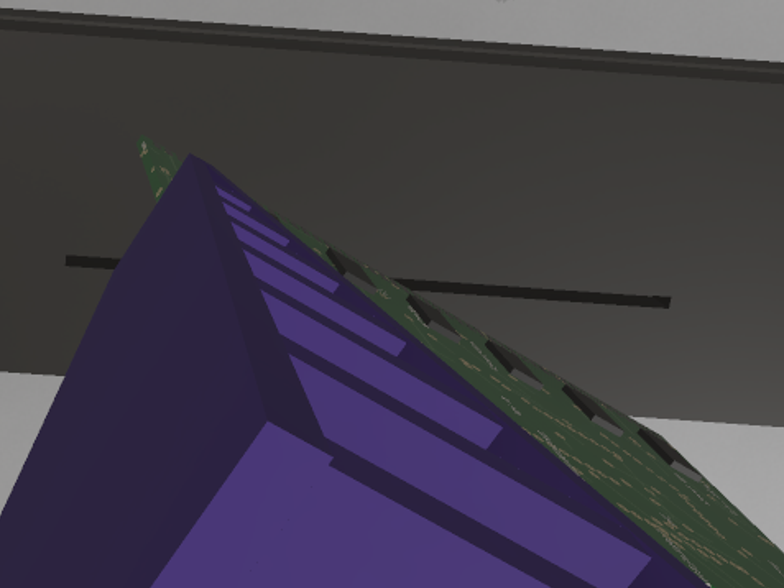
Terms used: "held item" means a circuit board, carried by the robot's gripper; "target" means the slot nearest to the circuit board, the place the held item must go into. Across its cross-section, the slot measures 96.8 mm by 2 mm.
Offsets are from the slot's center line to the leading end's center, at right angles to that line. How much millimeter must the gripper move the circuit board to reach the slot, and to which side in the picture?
3.8 mm to the left
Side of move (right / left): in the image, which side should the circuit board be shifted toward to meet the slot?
Left
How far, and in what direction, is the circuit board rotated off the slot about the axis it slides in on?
27 degrees clockwise
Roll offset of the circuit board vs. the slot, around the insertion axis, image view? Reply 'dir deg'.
cw 27
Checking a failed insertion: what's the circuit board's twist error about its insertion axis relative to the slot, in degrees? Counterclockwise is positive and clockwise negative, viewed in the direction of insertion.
-27°
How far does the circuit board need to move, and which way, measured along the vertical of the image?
1.1 mm toward the bottom
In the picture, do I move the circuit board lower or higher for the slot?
Move it lower in the picture.
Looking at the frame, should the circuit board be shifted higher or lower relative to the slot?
Lower
